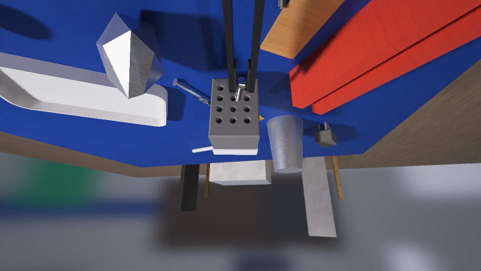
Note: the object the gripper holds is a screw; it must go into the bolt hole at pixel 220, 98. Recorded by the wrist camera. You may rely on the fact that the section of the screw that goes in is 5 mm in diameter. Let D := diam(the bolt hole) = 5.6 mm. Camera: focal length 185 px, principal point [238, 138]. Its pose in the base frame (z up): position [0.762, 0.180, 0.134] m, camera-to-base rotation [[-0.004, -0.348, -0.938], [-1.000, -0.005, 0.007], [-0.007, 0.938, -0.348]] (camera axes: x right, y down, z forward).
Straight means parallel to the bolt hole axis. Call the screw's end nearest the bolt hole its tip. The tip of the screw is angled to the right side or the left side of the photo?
It is angled to the left side.
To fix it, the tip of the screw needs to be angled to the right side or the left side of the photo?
It needs to be angled to the right side.
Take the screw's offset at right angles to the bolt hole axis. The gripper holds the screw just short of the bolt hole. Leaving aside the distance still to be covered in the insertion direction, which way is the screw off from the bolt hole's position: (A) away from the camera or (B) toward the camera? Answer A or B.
B
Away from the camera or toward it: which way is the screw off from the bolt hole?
toward
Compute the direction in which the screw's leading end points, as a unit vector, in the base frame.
[-0.99, 0.15, 0.02]
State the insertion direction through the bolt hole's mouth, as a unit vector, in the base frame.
[-1.00, 0.00, 0.00]
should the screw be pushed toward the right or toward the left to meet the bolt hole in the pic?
toward the left
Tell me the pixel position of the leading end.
[237, 99]
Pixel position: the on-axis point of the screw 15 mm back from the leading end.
[240, 89]
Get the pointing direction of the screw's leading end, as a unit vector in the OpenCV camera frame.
[-0.14, 0.36, 0.92]
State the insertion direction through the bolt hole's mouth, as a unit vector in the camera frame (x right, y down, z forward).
[0.00, 0.35, 0.94]
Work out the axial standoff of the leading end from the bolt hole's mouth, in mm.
7.4
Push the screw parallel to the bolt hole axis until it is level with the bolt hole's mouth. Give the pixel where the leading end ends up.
[237, 103]
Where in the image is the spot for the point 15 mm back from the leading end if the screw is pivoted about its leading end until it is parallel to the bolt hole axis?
[237, 89]
